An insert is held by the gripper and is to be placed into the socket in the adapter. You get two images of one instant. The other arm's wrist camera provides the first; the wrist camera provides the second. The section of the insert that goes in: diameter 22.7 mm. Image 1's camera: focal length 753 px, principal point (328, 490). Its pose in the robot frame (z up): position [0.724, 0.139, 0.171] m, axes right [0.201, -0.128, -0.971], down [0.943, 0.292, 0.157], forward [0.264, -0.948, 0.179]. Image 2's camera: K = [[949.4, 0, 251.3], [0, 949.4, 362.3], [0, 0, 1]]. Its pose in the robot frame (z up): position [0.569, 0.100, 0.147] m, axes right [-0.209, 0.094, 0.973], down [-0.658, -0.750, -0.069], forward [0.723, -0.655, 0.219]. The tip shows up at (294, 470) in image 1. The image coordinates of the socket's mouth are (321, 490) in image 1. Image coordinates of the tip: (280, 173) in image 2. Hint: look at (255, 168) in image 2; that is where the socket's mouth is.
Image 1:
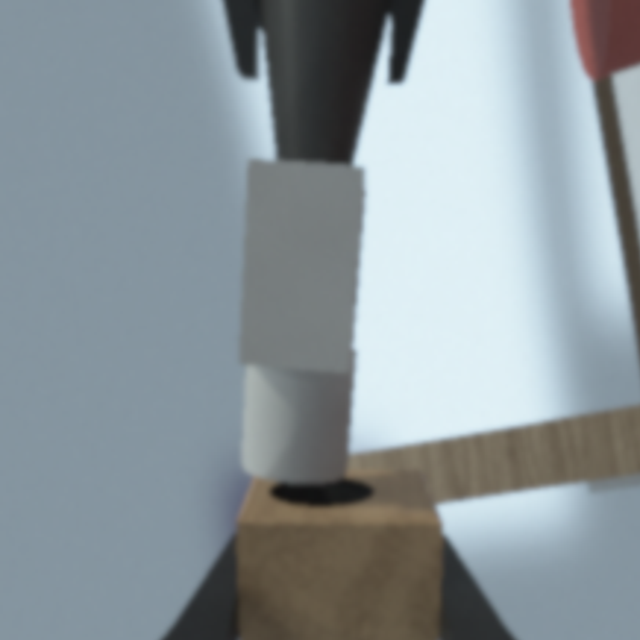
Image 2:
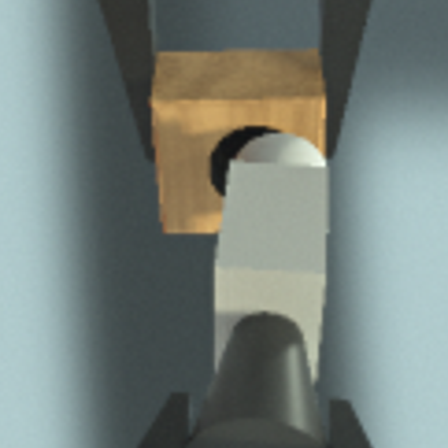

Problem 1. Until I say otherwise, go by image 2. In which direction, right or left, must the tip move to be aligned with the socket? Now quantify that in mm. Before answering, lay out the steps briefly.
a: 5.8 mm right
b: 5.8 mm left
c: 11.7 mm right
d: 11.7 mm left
Tip at (280, 173), socket at (255, 168)
Gap along the axis ≈ 5.0 mm
Pushed straight in, it lands at (279, 162)
Its miss has a component of 23.7 px right
Scale that way ≈ 4.1 px/mm
Offset = 23.7 / 4.1 = 5.8 mm
Answer: b
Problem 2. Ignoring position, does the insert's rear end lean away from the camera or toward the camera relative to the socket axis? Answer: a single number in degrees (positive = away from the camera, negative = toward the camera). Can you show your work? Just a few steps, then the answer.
If it were straight, the insert would be seen about 30° from end-on
It's seen about 33° from end-on
Its rear end leans 33 - 30 = 3° away from the camera, so its tip points toward the camera
Answer: 3
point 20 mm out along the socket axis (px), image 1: (321, 400)
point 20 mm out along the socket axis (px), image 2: (256, 213)
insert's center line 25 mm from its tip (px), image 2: (275, 235)
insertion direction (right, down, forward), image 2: [-0.01, -0.66, 0.75]
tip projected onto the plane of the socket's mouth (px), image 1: (295, 492)
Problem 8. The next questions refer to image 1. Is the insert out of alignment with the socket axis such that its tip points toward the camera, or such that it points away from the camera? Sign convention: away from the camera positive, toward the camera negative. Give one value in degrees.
-3
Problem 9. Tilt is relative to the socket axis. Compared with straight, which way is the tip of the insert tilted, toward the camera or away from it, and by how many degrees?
Toward the camera, 3°
